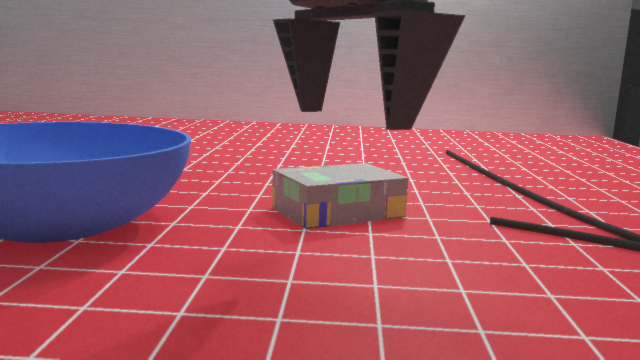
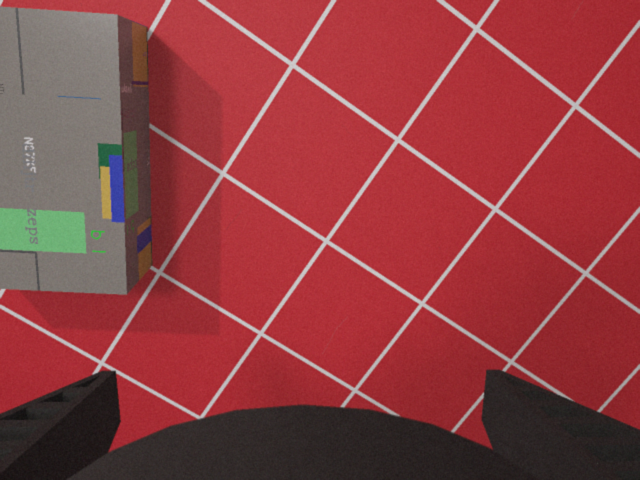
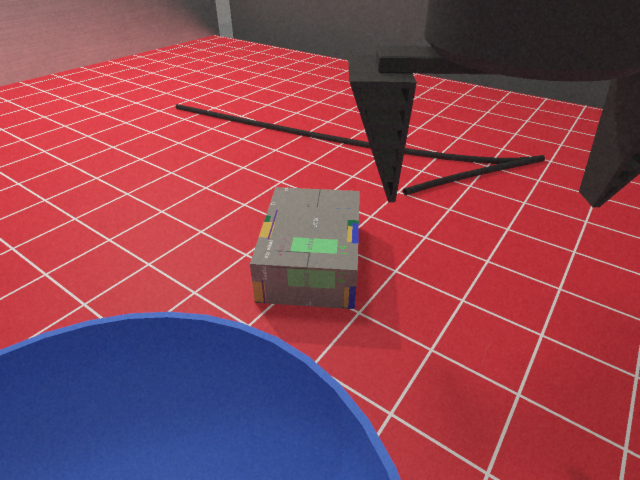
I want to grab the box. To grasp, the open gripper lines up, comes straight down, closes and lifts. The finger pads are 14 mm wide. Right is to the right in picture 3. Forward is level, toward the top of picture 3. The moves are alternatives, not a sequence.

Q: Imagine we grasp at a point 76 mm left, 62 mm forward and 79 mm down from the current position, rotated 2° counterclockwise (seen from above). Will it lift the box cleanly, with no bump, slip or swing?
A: Yes.

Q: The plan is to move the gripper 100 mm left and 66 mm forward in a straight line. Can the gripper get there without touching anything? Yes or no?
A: Yes

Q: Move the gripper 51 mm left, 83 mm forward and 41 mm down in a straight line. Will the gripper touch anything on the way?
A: No

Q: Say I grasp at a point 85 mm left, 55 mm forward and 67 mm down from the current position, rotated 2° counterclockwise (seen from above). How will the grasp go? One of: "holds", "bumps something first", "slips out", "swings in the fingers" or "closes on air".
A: holds

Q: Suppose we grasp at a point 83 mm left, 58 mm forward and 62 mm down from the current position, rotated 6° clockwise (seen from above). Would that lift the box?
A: Yes.

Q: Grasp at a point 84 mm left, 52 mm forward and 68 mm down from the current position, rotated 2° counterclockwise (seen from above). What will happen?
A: It's held firmly, and lifts cleanly.
